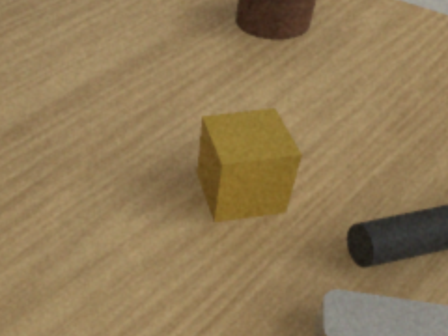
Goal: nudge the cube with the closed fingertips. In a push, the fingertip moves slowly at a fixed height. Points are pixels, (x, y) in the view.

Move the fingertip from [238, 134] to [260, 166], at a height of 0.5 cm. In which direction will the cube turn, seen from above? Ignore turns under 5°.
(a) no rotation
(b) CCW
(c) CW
c
